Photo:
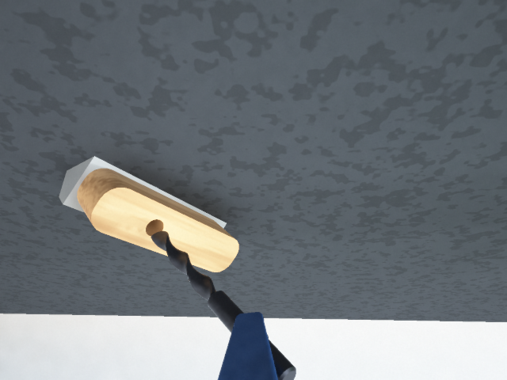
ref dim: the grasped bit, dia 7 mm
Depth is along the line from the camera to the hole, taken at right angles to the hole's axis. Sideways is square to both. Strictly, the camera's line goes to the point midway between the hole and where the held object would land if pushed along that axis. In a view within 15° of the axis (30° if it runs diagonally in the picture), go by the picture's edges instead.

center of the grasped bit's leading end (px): [158, 234]
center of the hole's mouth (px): [154, 227]
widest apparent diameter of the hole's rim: 20 px
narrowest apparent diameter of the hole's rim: 15 px
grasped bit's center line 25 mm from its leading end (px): [186, 265]
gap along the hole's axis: 8.0 mm
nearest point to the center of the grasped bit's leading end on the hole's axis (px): [162, 236]
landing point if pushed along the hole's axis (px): [151, 226]
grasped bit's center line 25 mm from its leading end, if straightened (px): [185, 266]

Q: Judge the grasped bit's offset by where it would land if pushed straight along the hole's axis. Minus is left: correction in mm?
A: 0.7 mm

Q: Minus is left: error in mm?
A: -0.7 mm

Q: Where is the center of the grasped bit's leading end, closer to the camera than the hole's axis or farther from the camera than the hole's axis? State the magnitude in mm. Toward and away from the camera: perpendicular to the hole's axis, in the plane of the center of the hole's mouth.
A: 2.0 mm closer

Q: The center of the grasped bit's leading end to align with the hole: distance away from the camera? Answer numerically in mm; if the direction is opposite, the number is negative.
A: 2.0
